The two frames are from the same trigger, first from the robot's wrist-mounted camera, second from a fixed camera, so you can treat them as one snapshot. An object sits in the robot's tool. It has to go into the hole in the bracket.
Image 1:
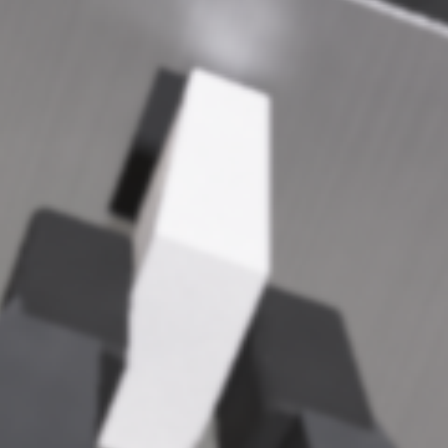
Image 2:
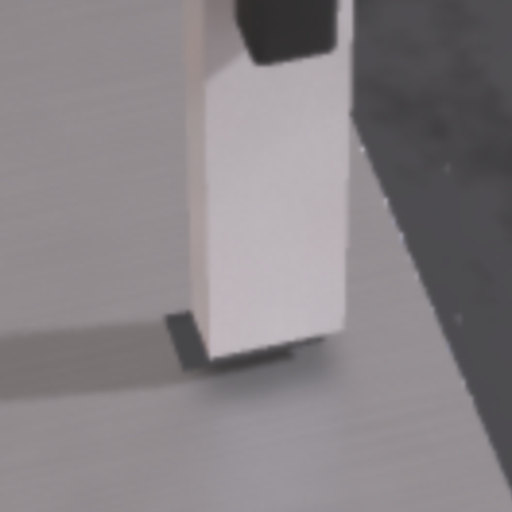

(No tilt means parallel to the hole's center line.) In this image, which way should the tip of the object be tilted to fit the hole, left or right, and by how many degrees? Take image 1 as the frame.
Left, 2 degrees
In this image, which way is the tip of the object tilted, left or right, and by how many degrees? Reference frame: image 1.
Right, 2 degrees
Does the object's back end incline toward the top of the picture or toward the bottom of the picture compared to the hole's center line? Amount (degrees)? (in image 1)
1 degree up
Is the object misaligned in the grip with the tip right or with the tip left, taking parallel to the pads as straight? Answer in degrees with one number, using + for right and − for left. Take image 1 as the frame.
4
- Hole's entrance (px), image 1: (171, 155)
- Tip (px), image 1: (203, 155)
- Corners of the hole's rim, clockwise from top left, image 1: (158, 65), (239, 95), (182, 241), (104, 213)
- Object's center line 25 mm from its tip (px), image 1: (194, 213)
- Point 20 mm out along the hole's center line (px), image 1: (168, 201)
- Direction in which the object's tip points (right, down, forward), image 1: [0.05, -0.36, 0.93]
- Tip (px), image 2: (267, 320)
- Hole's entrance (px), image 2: (243, 328)
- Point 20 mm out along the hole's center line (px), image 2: (244, 219)
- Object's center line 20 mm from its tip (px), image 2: (267, 204)
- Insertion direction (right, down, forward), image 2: [0.01, 0.56, 0.83]
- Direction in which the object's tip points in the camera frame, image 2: [0.02, 0.59, 0.80]
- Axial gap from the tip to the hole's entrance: 4.3 mm
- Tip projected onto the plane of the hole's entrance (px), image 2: (267, 342)
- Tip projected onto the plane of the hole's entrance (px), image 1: (203, 146)
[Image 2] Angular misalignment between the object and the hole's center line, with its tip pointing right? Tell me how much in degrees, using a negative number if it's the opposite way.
1
